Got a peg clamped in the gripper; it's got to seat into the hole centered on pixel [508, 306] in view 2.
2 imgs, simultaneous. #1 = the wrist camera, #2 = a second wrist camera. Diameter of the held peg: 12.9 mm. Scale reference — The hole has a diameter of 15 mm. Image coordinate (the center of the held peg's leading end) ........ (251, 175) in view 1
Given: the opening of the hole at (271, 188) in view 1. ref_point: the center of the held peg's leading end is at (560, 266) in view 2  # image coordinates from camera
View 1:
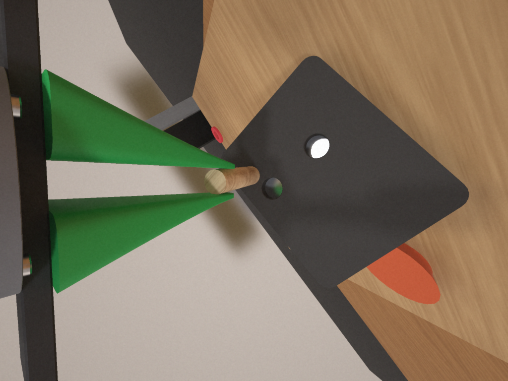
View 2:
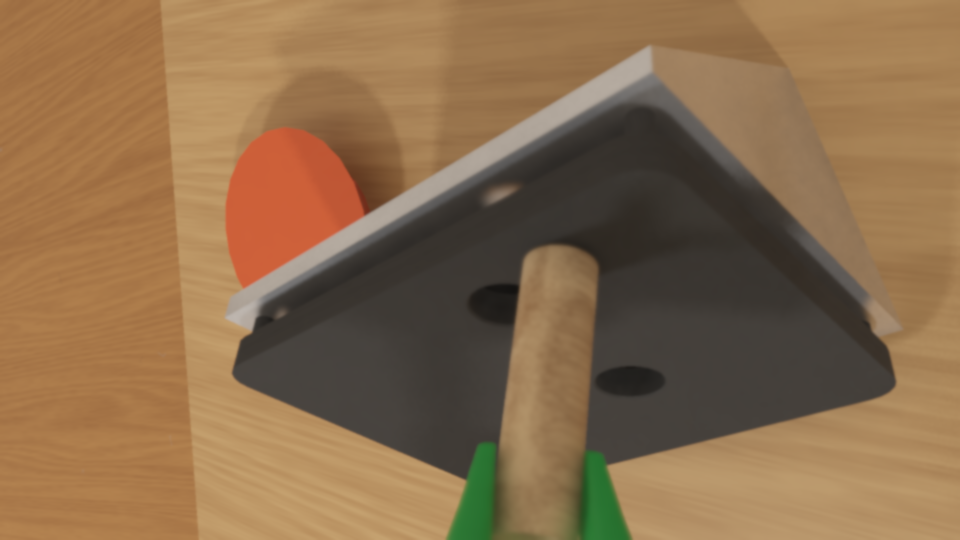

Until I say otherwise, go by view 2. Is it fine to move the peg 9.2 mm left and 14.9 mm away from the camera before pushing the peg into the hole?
No. Swing the peg's tail end 4.0° right, pivoting on its tip. Then make that move, and guide it straight in.
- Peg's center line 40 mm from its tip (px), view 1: (222, 180)
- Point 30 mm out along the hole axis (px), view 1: (254, 191)
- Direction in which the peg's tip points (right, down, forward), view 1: [0.38, -0.14, 0.91]
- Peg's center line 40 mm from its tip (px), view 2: (537, 492)
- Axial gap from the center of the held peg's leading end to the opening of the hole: 0.6 mm
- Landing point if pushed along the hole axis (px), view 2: (560, 263)
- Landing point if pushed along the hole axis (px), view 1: (251, 175)
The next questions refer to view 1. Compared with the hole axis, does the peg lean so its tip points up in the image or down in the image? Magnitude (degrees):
Up, 4.1°
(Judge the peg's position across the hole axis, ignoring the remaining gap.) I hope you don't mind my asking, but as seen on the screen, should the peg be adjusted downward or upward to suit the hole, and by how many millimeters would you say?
Downward, 10.1 mm
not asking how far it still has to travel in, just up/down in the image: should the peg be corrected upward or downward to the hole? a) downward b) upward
a
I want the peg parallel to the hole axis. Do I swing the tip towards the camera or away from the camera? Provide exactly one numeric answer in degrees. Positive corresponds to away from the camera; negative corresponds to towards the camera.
-0.8
